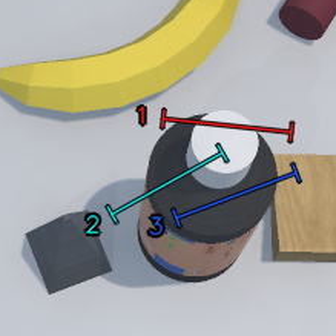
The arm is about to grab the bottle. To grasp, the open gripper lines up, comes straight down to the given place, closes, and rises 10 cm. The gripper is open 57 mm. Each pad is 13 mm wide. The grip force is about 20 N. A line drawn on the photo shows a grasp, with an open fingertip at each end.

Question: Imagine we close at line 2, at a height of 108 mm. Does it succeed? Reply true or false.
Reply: false
